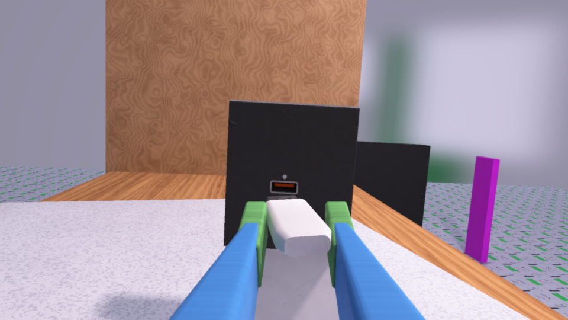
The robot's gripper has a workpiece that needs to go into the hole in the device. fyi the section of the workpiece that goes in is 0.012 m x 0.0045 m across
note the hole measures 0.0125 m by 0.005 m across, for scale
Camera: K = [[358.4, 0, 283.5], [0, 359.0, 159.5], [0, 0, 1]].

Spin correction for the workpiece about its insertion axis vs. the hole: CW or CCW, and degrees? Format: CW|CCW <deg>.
CW 4.0
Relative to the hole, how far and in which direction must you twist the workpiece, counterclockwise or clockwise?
Twist it 4.0° clockwise.
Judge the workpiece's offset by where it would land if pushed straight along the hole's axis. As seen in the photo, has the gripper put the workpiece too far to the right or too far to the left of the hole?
It has put it too far to the left.
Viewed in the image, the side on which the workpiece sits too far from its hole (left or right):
Left
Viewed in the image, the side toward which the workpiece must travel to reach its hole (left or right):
Right
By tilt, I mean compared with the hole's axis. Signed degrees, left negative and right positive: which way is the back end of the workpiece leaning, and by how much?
+9.6°
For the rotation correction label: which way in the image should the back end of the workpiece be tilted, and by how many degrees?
Left, 9.6°
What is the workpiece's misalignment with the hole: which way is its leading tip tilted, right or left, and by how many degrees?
Left, 9.6 degrees
